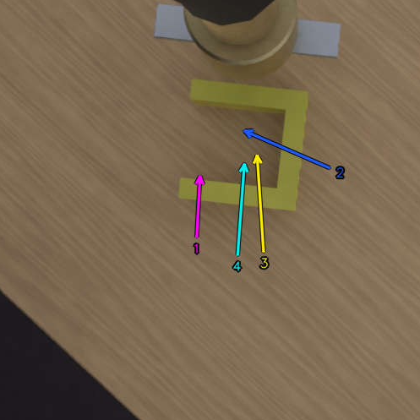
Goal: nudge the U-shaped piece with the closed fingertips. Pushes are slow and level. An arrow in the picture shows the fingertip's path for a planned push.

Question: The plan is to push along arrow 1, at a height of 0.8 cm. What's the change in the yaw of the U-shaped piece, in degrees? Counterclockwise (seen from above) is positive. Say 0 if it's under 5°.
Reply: -12
